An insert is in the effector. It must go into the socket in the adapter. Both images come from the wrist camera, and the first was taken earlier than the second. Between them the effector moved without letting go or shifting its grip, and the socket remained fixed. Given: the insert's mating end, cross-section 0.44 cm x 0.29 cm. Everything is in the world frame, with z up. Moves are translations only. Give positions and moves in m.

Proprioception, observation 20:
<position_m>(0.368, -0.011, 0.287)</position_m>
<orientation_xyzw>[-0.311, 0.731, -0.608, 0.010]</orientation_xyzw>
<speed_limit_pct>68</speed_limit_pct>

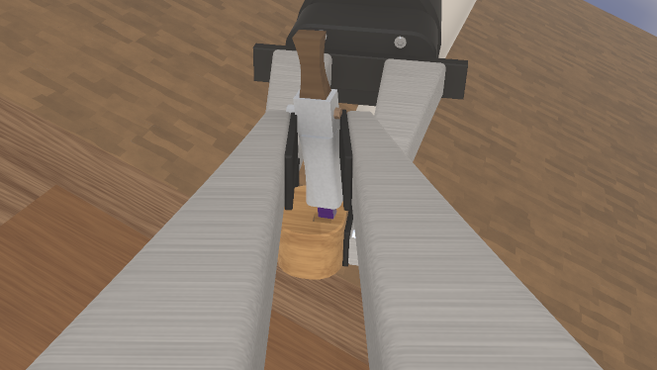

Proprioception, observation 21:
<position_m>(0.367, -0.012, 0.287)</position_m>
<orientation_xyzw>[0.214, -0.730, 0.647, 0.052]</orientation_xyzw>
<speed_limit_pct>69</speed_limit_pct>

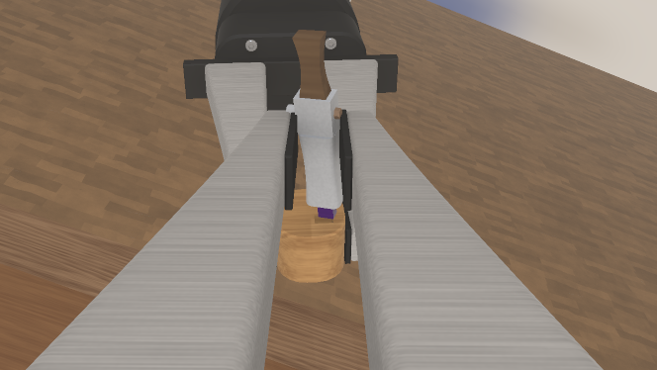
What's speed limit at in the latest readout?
69%

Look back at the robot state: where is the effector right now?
(0.367, -0.012, 0.287)
